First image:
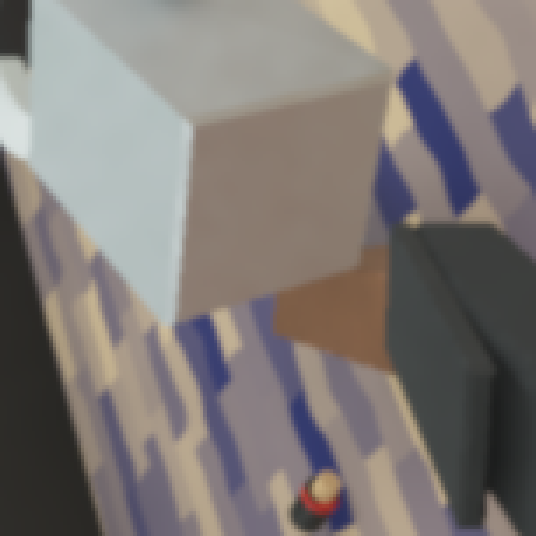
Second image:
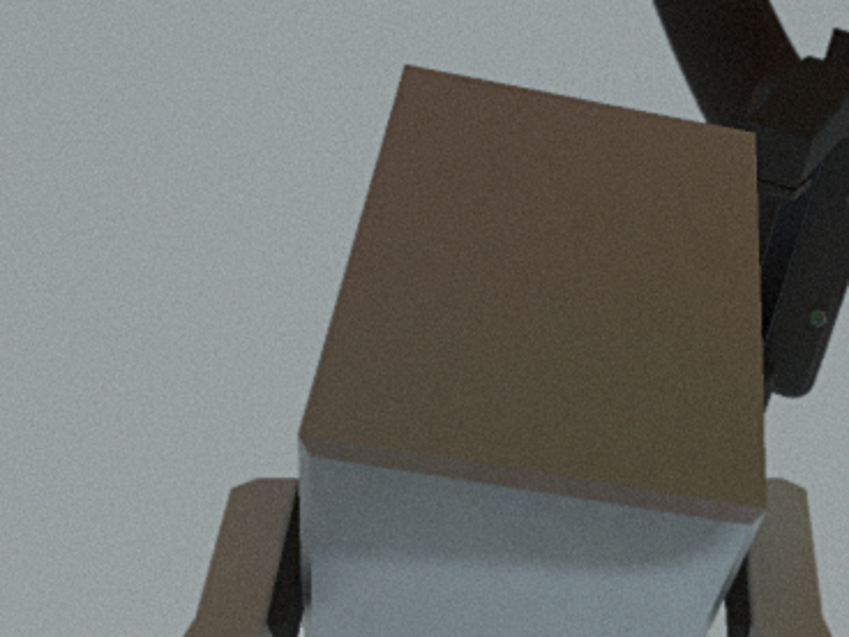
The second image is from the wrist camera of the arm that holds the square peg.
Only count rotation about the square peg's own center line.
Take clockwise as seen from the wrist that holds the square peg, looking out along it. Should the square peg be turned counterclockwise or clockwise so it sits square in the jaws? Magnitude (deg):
Counterclockwise, 11 deg
